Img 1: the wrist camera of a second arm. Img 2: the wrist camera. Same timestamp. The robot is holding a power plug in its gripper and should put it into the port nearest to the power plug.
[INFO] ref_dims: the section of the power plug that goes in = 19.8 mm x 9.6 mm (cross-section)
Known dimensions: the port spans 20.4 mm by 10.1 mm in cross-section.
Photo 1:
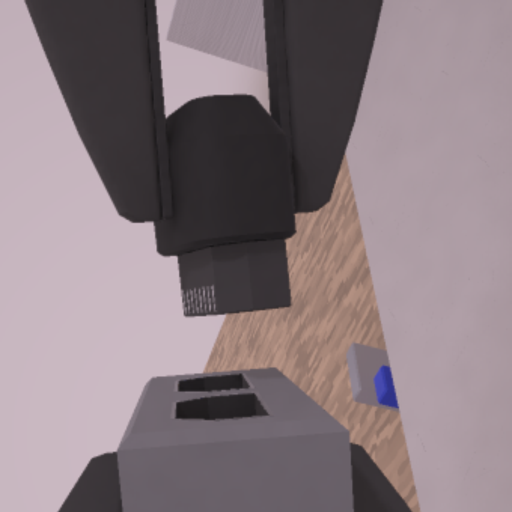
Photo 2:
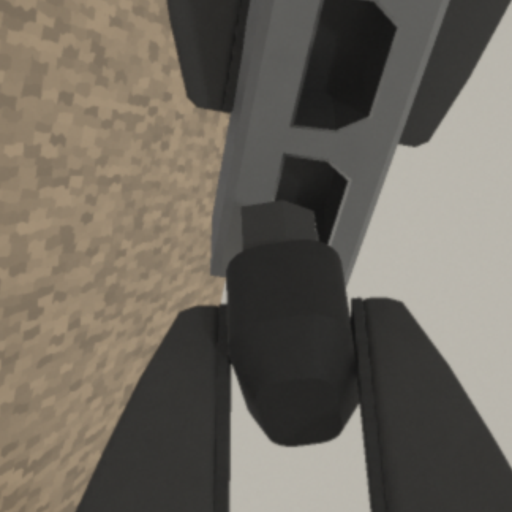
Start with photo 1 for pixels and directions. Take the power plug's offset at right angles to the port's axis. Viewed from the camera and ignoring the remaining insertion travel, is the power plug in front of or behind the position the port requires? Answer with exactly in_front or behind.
in_front

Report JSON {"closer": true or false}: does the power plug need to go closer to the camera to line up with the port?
{"closer": false}

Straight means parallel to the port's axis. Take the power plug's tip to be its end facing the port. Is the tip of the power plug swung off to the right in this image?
Yes.

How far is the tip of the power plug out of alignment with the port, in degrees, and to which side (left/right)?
2 degrees, right

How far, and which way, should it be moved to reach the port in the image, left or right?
3.6 mm left
